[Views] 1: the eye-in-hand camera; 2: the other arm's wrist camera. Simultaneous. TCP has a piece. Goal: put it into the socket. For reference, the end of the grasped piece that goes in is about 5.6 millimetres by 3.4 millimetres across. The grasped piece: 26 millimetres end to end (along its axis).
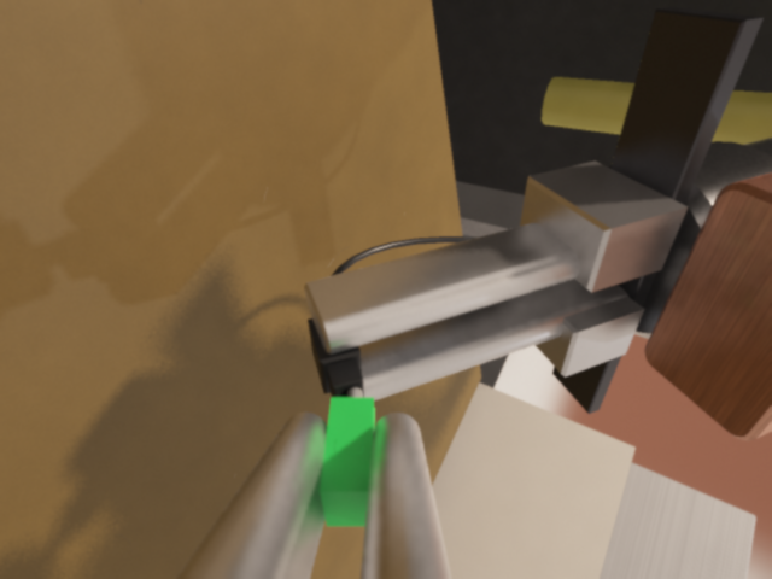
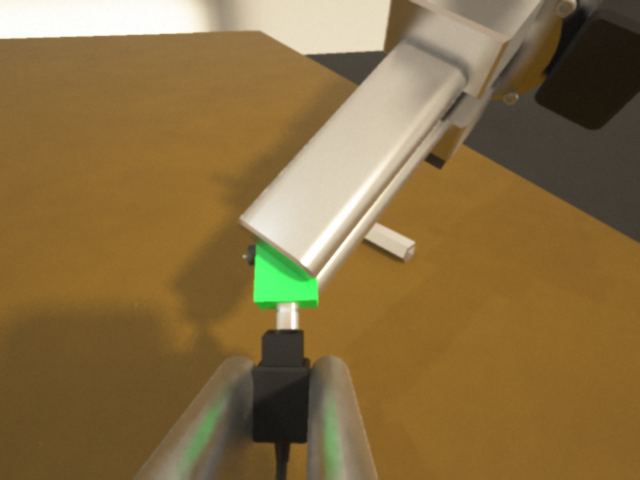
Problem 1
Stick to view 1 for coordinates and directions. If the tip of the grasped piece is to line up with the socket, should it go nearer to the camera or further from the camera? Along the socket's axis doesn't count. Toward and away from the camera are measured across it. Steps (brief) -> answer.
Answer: View 1: leading end at (355, 395), socket at (349, 396)
View 2: leading end at (287, 330), socket at (283, 332)
Let g be the gap along the axis, d the offset away from view 1's camera, and s the offset to the right in view 1
s ≈ 1.4 mm
In view 1 it looks 0.1 mm out along the axis: 0.79 g + 0.62 d - 0.01 s = 0.1
In view 2 it looks 0.8 mm across the axis (right is positive): -1.0 d + 0.03 s = 0.8
Solving: g = 0.7 mm, d = -0.8 mm
=> Further

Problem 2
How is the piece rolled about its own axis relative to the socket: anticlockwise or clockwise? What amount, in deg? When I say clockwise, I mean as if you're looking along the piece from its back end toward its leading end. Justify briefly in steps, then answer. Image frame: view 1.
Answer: Across its leading end, its midline runs from (348, 394) to (362, 395)
Matched to the socket, that would run from (348, 394) to (362, 395)
So it's rolled about 0°
=> 0°

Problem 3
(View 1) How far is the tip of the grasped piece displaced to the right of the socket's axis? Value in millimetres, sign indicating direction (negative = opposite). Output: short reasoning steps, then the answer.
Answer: Leading end at (355, 395), socket at (349, 396)
Gap along the axis ≈ 0.7 mm
Pushed straight in, it lands at (354, 392)
Its miss has a component of 6.1 px to the right
Scale that way ≈ 4.3 px/mm
Offset = 6.1 / 4.3 = 1.4 mm
=> 1.4

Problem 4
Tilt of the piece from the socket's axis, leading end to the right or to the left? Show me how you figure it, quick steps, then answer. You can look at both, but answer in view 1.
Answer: Leading end at (355, 395)
20 mm back along its center line: (349, 477)
If it were straight, that would be at (382, 471)
The difference has a component of 32.9 px to the left
At about 5.1 px/mm, that's 32.9 / 5.1 = 6.5 mm
Its back end leans asin(6.5 / 20) = 19° that way, so its leading end points to the right
=> Right
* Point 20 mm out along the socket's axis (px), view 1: (375, 472)
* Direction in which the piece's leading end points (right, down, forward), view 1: [0.01, -0.64, 0.77]
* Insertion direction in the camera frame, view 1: [-0.32, -0.58, 0.75]
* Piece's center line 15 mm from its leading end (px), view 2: (287, 269)
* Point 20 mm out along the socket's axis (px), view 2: (284, 249)
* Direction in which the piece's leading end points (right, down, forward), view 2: [0.03, 0.93, -0.38]
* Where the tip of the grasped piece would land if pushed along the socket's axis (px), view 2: (287, 333)

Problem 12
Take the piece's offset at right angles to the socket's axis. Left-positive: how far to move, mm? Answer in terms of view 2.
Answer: 0.8 mm

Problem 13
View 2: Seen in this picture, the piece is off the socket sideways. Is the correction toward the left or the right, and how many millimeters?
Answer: Toward the left, 0.8 mm

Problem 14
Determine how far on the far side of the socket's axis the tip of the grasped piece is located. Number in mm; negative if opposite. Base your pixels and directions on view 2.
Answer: -1.4

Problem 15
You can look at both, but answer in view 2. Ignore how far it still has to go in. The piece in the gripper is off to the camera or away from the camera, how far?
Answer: To the camera, 1.4 mm.
